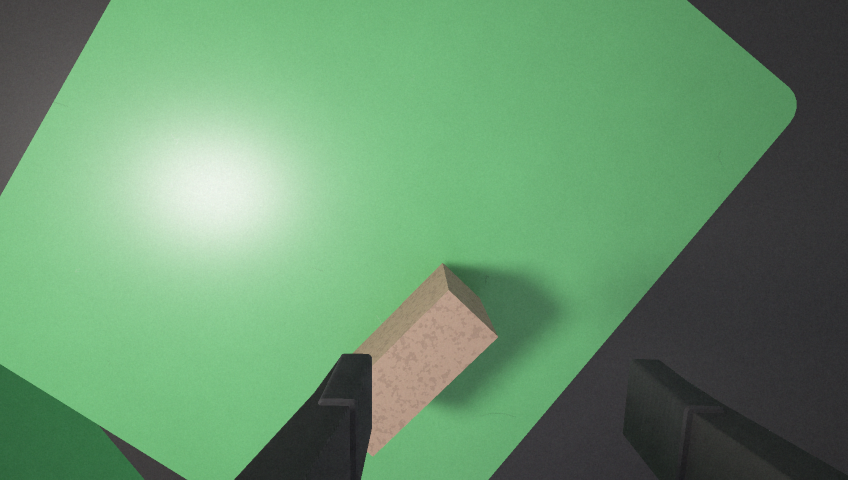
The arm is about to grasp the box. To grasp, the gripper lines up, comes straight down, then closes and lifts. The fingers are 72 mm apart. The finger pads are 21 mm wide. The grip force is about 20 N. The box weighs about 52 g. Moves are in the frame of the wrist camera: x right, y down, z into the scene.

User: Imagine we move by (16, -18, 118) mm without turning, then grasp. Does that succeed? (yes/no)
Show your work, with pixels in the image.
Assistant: Open fingertips: (426, 283) and (547, 285)
Their height above the table: 26 mm
Way in: a finger hits the box at (412, 325).
Answer: no
